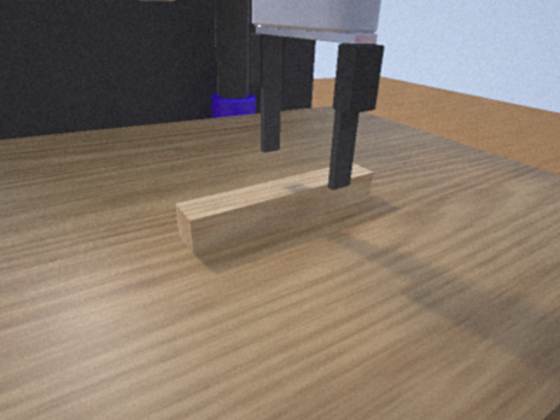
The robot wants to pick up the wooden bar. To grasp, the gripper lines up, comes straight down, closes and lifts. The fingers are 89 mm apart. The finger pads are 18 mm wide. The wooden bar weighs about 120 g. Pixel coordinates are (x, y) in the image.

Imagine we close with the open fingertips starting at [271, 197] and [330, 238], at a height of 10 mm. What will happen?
It's held firmly, and lifts cleanly.
